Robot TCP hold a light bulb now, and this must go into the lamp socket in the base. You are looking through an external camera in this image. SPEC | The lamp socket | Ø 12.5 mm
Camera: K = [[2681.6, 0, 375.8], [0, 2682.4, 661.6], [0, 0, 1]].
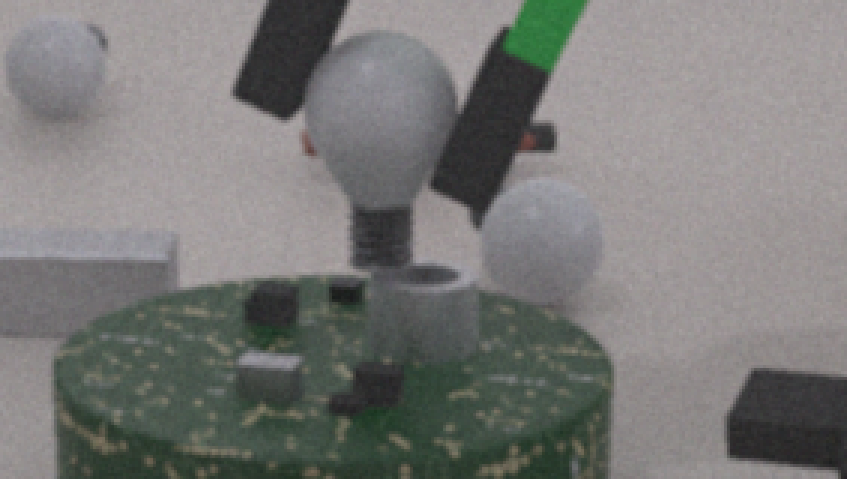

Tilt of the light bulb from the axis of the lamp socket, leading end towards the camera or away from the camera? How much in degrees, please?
towards, 1°
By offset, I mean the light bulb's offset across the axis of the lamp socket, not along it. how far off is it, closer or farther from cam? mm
farther, 5 mm
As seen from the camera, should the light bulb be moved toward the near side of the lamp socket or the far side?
near
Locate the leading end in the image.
(381, 264)
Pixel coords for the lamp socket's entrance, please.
(424, 275)
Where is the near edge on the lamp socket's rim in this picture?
(424, 286)
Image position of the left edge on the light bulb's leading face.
(348, 264)
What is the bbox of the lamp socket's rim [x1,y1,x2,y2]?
[388, 264, 459, 286]
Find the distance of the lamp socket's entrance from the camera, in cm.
47.2 cm
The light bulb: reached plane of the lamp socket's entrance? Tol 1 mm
yes
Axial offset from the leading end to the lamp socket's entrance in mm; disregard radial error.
0 mm
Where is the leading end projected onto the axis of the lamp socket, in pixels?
(424, 273)
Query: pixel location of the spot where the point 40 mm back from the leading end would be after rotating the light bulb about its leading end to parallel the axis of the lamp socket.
(383, 36)
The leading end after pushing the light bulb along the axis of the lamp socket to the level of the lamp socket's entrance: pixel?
(381, 266)
